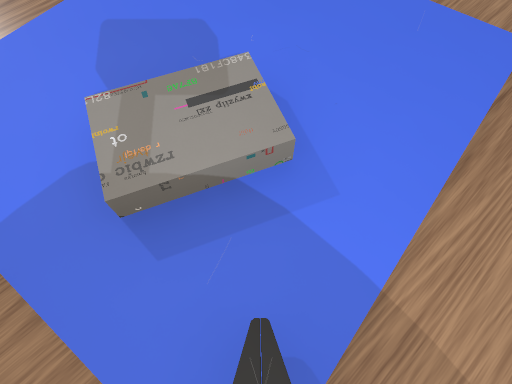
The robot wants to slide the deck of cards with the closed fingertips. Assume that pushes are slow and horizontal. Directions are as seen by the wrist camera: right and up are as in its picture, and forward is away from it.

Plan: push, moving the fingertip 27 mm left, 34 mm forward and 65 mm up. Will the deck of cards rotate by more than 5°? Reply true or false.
false
